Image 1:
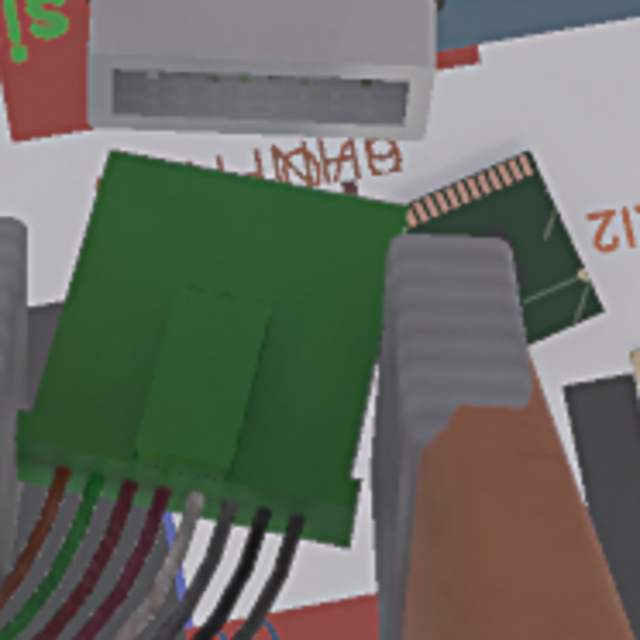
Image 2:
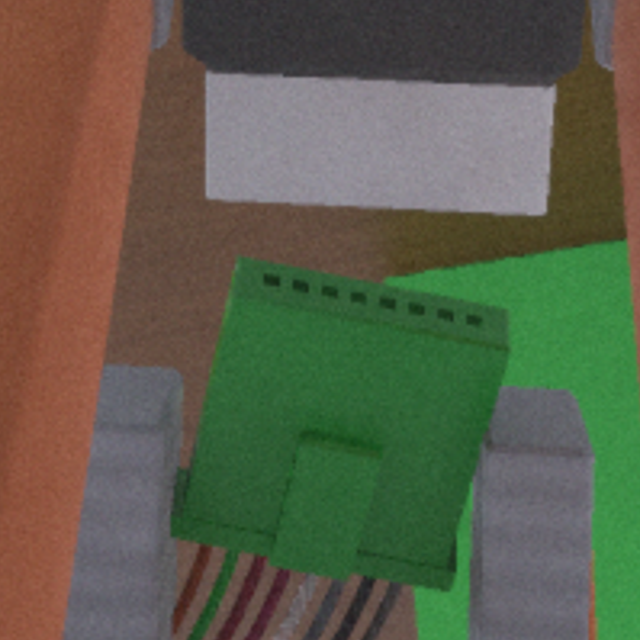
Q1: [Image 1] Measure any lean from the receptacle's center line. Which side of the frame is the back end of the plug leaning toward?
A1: Left
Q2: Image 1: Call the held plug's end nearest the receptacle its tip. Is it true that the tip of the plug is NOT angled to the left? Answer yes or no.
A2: yes
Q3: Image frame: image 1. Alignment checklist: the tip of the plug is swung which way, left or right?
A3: right
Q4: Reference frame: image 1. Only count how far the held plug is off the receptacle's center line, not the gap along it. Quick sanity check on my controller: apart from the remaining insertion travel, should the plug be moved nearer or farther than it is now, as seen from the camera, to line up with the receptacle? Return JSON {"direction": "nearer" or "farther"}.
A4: {"direction": "farther"}
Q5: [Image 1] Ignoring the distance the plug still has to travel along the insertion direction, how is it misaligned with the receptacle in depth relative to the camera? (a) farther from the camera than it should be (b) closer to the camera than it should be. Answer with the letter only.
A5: b
